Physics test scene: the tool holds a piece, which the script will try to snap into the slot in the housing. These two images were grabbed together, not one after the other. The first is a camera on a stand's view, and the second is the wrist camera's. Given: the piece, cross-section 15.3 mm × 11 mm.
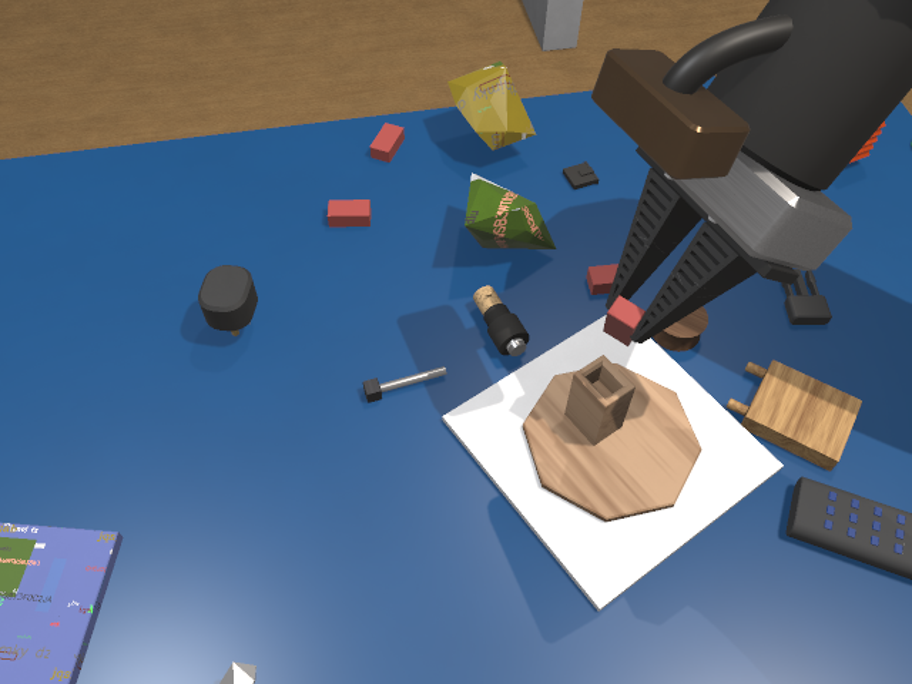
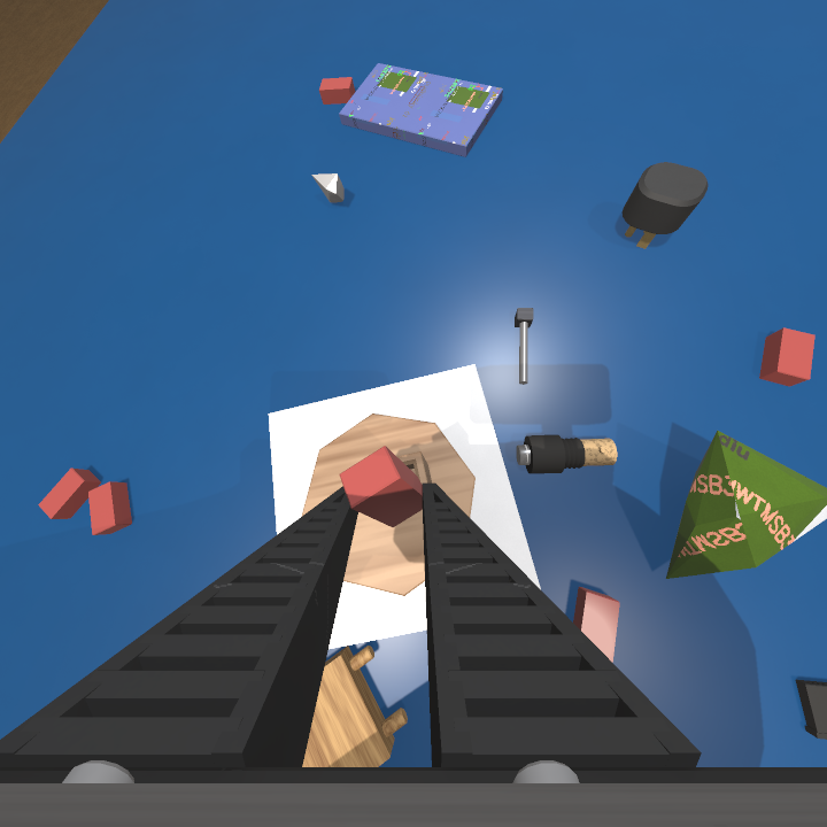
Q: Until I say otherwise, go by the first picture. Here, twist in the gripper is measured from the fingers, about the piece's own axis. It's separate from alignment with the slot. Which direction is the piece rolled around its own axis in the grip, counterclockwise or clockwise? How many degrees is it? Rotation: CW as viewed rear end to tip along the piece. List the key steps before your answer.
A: Across its tip, its midline runs from (609, 323) to (633, 338)
Square in the fingers, that would run from (613, 319) to (628, 342)
So it's rolled about 26° counterclockwise
Answer: Counterclockwise, 26°
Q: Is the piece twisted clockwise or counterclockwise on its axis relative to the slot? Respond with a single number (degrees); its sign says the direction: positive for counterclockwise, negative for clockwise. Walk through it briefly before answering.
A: Across its tip, its midline runs from (609, 323) to (633, 338)
Matched to the slot, that would run from (612, 320) to (630, 341)
So it's rolled about 18° counterclockwise
Answer: 18
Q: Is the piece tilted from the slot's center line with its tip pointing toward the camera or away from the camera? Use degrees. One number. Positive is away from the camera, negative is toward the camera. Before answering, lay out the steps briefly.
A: Tip at (621, 330)
20 mm back along its center line: (624, 318)
If it were straight, that would be at (627, 307)
The difference has a component of 9.7 px toward the camera
At about 1.57 px/mm, that's 9.7 / 1.57 = 6.2 mm
Its rear end leans asin(6.2 / 20) = 18° that way, so its tip points away from the camera
Answer: 18
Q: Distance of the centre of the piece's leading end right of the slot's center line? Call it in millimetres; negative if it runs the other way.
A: 1.2
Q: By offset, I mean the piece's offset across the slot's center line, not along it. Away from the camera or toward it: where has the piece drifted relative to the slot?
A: Away from it
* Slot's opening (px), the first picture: (604, 379)
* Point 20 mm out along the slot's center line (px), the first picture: (610, 359)
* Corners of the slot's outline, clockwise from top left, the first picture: (585, 374), (603, 363), (624, 384), (606, 396)
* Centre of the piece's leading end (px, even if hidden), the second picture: (406, 501)
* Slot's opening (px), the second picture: (397, 481)
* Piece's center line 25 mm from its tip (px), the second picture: (374, 479)
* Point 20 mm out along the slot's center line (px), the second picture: (388, 477)
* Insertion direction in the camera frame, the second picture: [0.12, 0.28, 0.95]
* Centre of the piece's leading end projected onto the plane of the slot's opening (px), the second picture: (415, 503)
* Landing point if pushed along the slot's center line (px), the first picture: (612, 362)
